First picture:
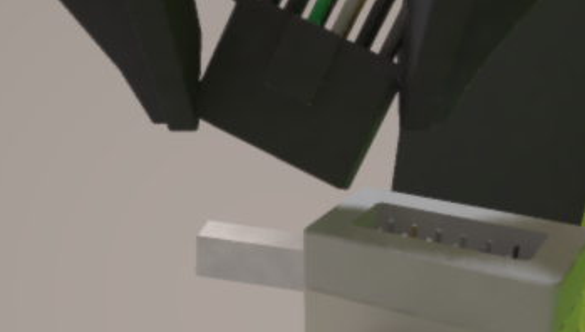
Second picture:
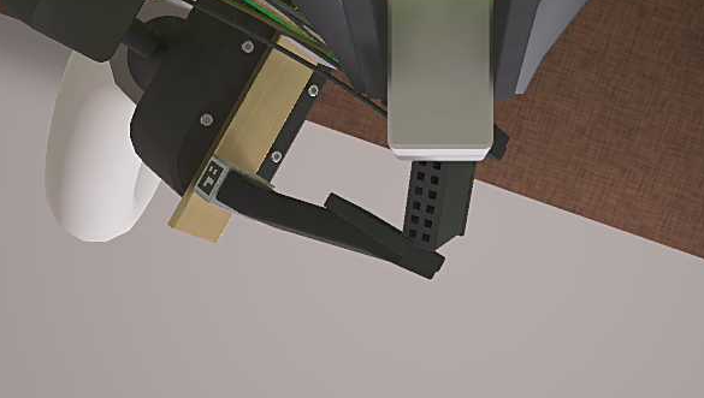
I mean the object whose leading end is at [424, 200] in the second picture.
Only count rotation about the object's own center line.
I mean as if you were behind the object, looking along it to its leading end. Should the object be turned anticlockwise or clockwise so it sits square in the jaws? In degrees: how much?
12.3 degrees anticlockwise
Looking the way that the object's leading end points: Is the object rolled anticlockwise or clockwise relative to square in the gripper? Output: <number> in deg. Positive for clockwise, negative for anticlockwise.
12.3
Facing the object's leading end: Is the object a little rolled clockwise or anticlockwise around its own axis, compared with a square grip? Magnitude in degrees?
12.3 degrees anticlockwise
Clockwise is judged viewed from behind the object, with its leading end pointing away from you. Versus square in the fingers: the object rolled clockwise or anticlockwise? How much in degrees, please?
12.3 degrees clockwise
